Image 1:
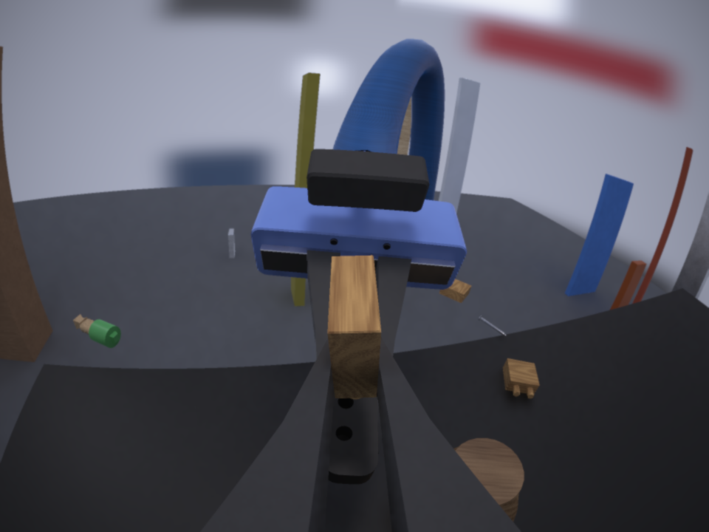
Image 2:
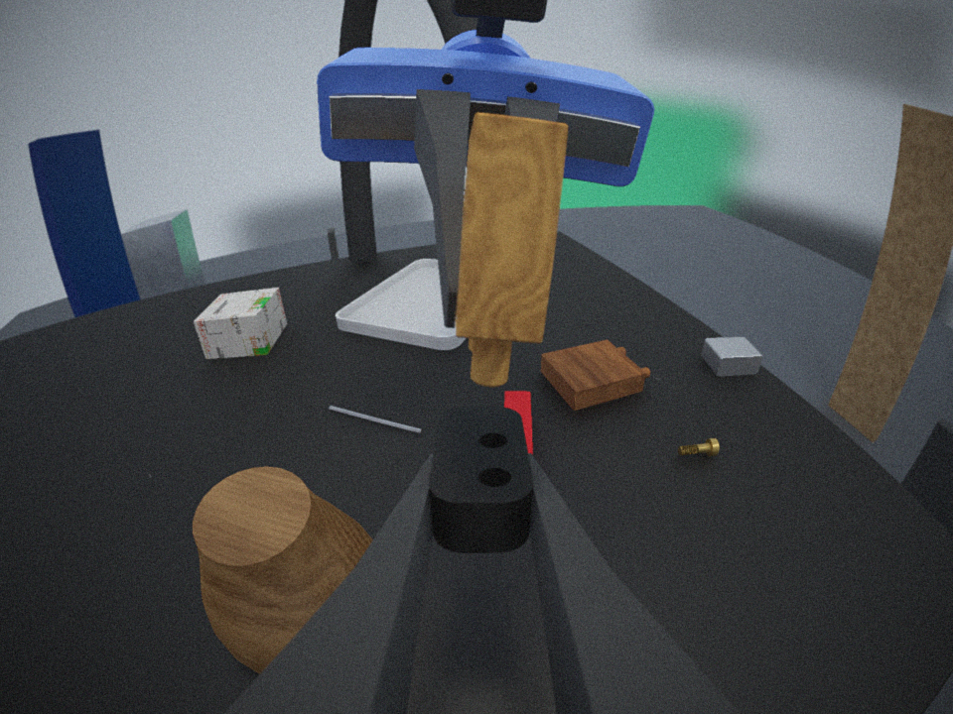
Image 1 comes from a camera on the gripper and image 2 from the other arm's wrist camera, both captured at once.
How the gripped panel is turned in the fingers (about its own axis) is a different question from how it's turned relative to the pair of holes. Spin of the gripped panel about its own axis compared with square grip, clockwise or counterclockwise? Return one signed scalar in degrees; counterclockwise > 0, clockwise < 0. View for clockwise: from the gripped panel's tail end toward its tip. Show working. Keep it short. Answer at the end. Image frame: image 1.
Across its tip, its midline runs from (346, 375) to (363, 374)
Square in the fingers, that would run from (346, 375) to (363, 374)
So it's rolled about 0°
Final answer: 0

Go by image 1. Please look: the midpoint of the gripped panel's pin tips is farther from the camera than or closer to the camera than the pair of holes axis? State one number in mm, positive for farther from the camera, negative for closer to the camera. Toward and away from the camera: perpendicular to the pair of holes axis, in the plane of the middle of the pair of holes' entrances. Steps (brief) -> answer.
Image 1: tip at (355, 374), pair of holes at (344, 417)
Image 2: tip at (486, 364), pair of holes at (493, 457)
Let g be the gap along the axis, d the offset away from image 1's camera, and s the offset to the right in image 1
s ≈ 1.3 mm
In image 1 it looks 18.1 mm out along the axis: 0.44 g + 0.9 d - 0.01 s = 18.1
In image 2 it looks 19.6 mm out along the axis: 0.83 g - 0.55 d + 0.04 s = 19.6
Solving: g = 27.9 mm, d = 6.5 mm
Final answer: 6.5

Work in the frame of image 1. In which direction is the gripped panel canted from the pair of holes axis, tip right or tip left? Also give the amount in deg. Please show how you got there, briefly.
Tip at (355, 374)
30 mm back along its center line: (354, 327)
If it were straight, that would be at (363, 327)
The difference has a component of 9.2 px left
At about 2.91 px/mm, that's 9.2 / 2.91 = 3.2 mm
Its tail end leans asin(3.2 / 30) = 6° that way, so its tip points right
Final answer: right, 6°
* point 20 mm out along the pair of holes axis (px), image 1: (348, 397)
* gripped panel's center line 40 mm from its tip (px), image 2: (505, 170)
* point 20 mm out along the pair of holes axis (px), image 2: (494, 385)
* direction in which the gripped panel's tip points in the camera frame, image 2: [-0.09, 0.93, 0.35]
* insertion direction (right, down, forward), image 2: [0.02, 0.94, 0.35]
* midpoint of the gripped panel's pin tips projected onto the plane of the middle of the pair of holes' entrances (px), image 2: (486, 472)
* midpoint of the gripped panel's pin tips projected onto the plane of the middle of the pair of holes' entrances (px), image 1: (349, 405)

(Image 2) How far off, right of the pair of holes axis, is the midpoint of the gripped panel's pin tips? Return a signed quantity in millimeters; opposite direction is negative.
-1.8

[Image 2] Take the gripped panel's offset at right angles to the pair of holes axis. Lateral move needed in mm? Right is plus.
1.8 mm
